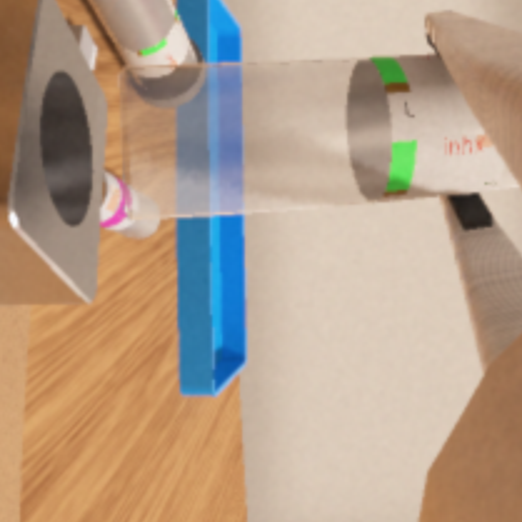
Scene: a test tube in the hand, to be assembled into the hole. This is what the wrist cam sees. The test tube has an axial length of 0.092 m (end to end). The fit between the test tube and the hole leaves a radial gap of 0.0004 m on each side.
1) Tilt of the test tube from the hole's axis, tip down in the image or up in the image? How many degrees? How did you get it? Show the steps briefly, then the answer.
Tip at (121, 143)
50 mm back along its center line: (390, 128)
If it were straight, that would be at (405, 113)
The difference has a component of 14.0 px down in the image
At about 5.52 px/mm, that's 14.0 / 5.52 = 2.5 mm
Its tail end leans asin(2.5 / 50) = 3° that way, so its tip points up in the image
Answer: Up, 3 deg

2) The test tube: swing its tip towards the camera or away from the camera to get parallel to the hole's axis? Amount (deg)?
Away, 16 deg

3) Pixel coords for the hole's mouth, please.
(68, 148)

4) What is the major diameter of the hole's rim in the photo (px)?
156 px

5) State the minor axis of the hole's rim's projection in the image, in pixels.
51 px

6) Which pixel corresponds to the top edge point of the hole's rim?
(62, 70)

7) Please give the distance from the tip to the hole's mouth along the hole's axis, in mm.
10.1 mm

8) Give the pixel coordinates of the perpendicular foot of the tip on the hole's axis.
(122, 144)

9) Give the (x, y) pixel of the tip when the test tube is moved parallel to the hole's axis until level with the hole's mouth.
(68, 147)
